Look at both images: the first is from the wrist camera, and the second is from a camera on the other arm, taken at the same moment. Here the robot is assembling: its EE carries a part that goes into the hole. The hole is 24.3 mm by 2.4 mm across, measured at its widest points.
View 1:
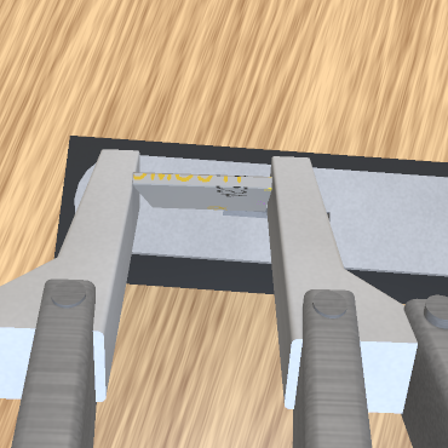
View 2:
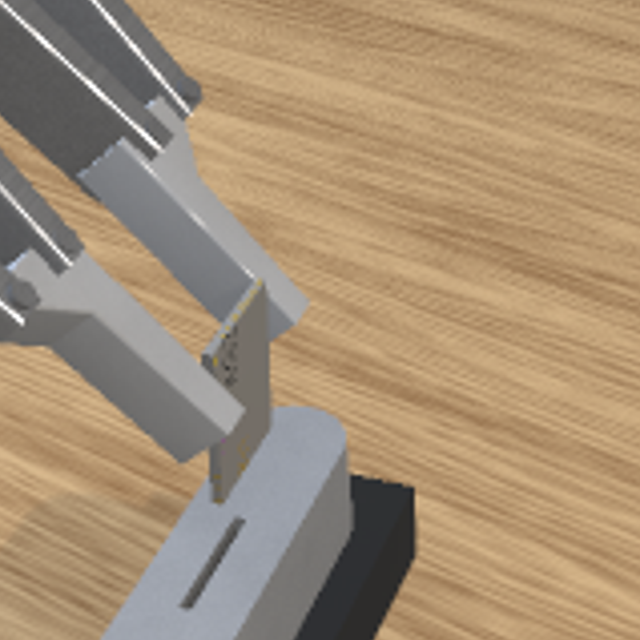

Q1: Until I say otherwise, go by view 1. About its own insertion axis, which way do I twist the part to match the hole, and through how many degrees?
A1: Clockwise, through 2 degrees.
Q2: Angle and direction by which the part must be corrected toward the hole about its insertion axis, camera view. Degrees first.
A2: 2° clockwise
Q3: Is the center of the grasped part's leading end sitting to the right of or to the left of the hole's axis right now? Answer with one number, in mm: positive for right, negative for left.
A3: -15
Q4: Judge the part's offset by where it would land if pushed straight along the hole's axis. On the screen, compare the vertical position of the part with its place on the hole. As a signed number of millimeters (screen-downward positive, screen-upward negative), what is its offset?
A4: -1 mm
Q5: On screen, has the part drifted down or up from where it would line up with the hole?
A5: Up
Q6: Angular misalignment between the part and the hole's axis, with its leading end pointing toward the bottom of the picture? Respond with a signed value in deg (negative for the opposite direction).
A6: 2
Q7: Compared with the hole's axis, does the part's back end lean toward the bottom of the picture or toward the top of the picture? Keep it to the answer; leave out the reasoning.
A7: Up
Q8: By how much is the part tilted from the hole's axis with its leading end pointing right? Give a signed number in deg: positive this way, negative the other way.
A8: 3
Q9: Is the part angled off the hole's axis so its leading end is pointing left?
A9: No
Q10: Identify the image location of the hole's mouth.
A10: (276, 213)
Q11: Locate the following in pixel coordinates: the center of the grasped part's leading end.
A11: (209, 204)
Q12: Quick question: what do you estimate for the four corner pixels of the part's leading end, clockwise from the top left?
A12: (153, 197), (265, 201), (265, 211), (152, 207)
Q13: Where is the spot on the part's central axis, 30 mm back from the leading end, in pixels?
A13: (202, 182)
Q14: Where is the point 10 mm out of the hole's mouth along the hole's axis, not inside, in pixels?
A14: (281, 209)
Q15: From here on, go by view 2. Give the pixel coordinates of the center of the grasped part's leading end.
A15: (242, 464)
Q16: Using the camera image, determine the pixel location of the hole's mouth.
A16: (213, 562)
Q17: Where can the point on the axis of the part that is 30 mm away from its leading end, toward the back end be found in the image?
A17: (235, 325)
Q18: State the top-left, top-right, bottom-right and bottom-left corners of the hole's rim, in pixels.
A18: (234, 516), (246, 519), (191, 610), (178, 607)
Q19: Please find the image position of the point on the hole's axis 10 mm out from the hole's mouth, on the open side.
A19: (207, 520)
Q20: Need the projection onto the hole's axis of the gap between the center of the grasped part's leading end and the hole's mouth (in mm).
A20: 10 mm
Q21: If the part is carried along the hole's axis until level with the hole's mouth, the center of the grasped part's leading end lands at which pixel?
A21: (248, 506)
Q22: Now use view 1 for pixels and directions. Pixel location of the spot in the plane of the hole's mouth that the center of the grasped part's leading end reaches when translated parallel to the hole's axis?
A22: (208, 208)
